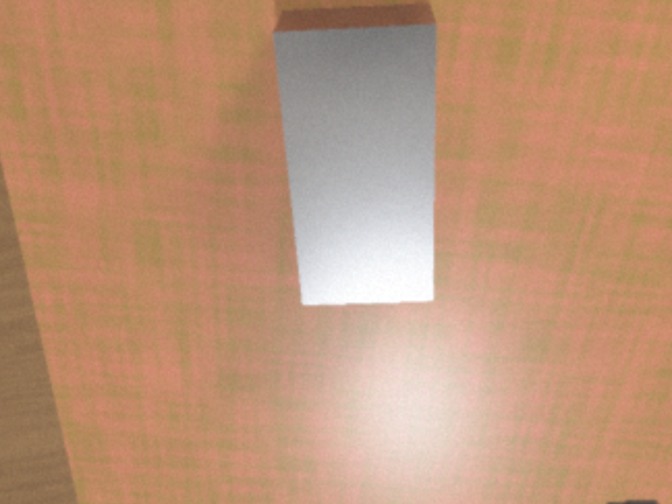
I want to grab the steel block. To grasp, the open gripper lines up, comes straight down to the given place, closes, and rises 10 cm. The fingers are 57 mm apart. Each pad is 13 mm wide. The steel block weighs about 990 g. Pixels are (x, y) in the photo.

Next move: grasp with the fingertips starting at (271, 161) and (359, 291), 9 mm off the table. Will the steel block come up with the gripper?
No
